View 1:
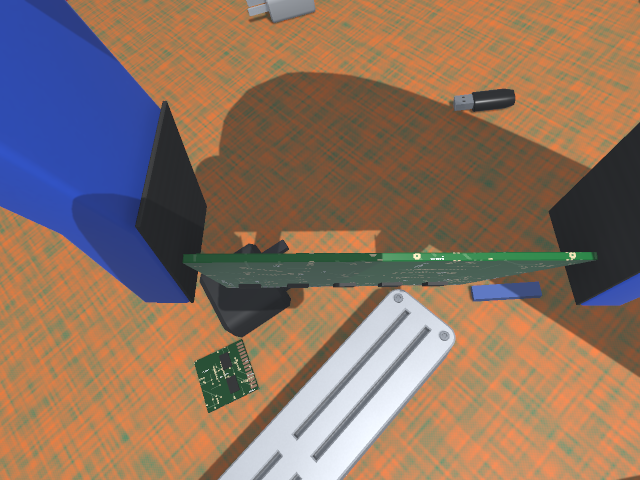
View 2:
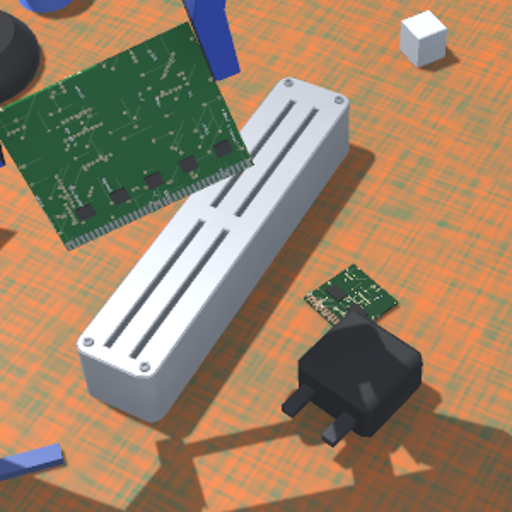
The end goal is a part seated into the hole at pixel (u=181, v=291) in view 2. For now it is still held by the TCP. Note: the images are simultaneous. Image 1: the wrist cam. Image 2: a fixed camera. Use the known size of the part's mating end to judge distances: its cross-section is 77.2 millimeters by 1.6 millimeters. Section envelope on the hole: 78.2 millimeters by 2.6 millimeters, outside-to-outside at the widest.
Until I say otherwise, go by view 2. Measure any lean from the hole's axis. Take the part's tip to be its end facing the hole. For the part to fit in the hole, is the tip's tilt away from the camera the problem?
No
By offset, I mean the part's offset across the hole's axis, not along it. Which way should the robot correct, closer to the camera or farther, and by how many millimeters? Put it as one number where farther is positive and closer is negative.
+18.1 mm
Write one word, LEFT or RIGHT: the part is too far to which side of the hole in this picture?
LEFT
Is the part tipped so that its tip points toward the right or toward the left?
Its tip points toward the right.
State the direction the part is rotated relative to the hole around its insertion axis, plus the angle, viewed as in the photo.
clockwise, 45°
